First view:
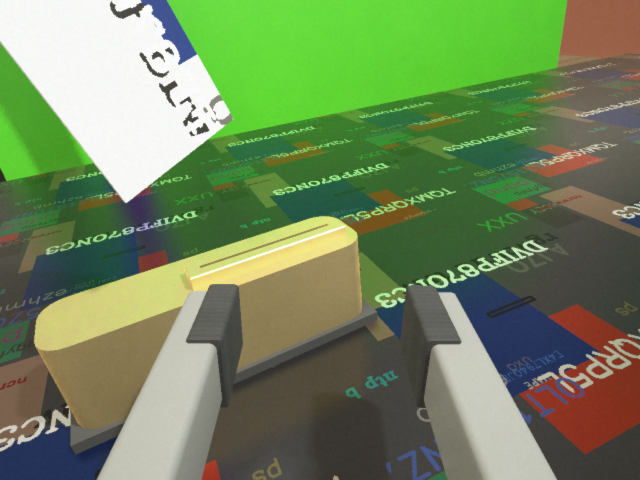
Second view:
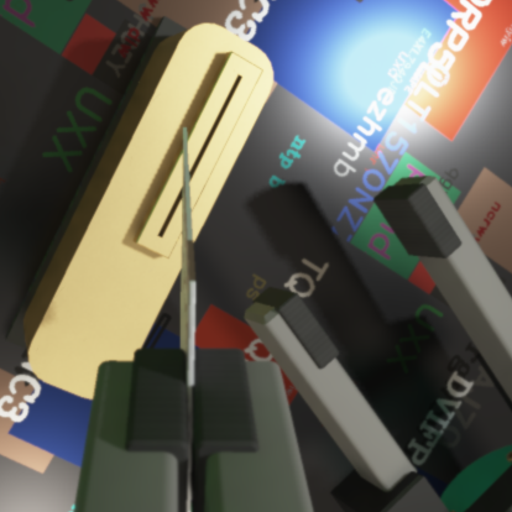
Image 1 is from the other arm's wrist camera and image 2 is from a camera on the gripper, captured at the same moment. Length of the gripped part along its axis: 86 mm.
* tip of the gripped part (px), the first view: (185, 156)
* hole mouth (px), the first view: (267, 244)
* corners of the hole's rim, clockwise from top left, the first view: (200, 265), (325, 223), (327, 225), (202, 267)
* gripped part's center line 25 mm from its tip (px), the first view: (140, 88)
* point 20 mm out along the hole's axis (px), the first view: (259, 198)
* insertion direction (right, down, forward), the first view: [0.10, 0.87, 0.48]
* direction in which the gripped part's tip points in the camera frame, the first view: [0.41, 0.77, 0.49]
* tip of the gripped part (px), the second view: (183, 231)
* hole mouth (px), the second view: (199, 156)
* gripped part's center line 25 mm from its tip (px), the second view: (184, 272)
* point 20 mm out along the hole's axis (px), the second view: (218, 160)
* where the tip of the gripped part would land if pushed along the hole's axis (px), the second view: (151, 212)
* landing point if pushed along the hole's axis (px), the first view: (210, 255)
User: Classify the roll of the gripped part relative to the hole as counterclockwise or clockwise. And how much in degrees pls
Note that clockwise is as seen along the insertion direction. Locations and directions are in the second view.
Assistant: 29° counterclockwise
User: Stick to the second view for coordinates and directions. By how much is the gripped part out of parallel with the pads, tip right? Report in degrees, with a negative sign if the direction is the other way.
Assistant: 0
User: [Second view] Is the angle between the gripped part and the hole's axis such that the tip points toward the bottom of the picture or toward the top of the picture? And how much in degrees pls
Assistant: 13° up
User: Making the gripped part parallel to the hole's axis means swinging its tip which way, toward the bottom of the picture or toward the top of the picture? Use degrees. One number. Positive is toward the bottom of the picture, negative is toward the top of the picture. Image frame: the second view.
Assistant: 13
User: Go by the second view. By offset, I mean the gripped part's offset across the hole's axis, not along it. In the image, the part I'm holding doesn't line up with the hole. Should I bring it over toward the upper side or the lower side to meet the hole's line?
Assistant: upper
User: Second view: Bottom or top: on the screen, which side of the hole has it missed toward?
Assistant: bottom
